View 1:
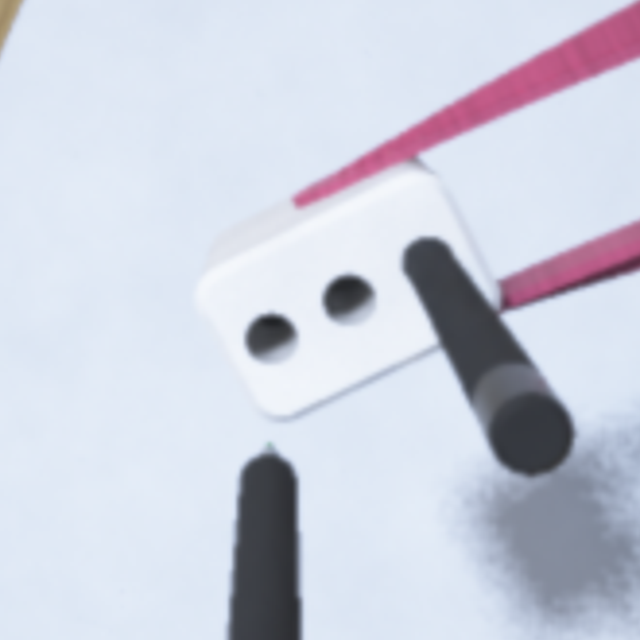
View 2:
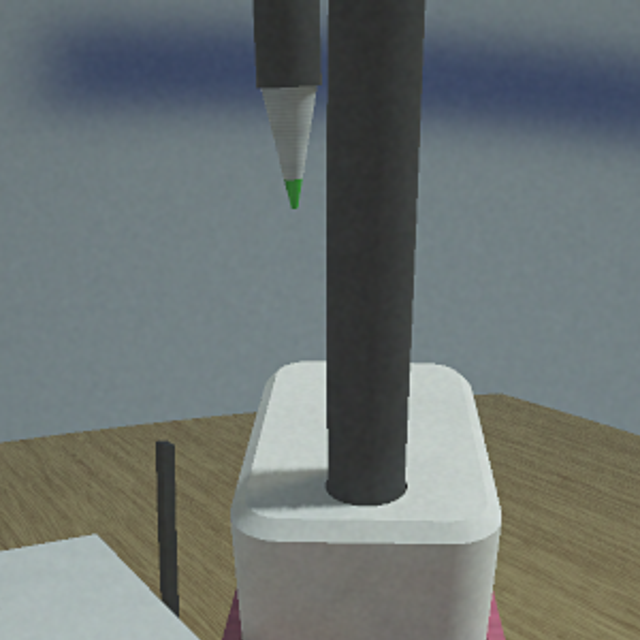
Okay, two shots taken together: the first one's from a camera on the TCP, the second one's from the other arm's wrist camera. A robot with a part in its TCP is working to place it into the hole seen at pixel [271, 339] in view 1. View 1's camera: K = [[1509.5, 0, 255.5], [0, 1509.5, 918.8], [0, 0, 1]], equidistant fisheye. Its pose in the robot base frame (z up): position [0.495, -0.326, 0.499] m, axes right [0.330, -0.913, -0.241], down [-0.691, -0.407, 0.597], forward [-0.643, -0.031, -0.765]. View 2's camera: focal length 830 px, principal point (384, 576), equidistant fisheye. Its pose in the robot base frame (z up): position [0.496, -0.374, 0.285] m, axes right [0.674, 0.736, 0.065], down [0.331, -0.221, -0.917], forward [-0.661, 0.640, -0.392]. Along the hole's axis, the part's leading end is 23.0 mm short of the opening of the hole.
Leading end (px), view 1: (269, 444)
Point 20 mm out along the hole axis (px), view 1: (270, 365)
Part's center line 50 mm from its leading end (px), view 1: (266, 572)
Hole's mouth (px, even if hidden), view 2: (368, 380)
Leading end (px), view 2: (294, 208)
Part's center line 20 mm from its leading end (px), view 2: (288, 62)
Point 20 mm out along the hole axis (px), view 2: (371, 240)
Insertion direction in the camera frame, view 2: [-0.03, 0.80, 0.60]
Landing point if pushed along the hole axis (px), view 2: (297, 364)
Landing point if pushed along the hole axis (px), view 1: (270, 407)
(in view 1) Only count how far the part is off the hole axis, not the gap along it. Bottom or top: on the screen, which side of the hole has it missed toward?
bottom
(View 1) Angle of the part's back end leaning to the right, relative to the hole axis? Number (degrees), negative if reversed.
0
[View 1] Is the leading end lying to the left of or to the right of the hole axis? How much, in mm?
0 mm
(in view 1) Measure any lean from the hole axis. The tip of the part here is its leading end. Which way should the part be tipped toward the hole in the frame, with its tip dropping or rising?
dropping
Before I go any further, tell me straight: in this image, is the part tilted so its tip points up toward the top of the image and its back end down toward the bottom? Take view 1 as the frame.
Yes
